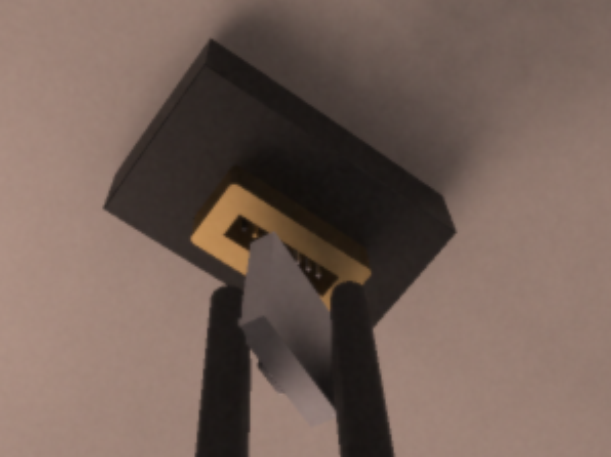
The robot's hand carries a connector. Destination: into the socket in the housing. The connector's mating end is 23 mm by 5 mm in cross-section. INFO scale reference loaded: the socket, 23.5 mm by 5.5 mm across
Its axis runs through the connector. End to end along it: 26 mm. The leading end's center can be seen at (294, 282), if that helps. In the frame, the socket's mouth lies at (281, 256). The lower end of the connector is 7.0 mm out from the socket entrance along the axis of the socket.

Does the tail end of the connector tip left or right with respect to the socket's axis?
left
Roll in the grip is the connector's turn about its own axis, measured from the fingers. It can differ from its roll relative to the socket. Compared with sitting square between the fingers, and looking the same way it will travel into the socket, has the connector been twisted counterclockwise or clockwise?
counterclockwise
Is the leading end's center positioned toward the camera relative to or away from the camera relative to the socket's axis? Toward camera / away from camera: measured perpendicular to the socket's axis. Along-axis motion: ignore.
away
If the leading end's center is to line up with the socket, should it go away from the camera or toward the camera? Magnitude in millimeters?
toward, 1.8 mm
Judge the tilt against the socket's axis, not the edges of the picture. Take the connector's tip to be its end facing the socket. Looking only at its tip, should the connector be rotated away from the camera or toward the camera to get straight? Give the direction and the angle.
Away from the camera, 5.3°
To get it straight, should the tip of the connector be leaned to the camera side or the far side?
Lean it 5.3° to the far side.
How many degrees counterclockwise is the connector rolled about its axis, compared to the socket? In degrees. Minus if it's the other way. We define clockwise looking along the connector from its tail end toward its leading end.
-23.9
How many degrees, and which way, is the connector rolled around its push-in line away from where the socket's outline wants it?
23.9° clockwise.
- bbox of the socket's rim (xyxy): [222, 213, 339, 297]
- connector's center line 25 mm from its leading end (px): (289, 368)
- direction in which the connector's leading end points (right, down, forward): [0.04, -0.50, 0.87]
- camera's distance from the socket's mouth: 18.8 cm
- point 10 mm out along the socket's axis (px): (282, 282)
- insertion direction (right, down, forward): [-0.02, -0.41, 0.91]
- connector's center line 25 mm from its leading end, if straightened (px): (298, 357)
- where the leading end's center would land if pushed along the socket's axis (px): (293, 264)
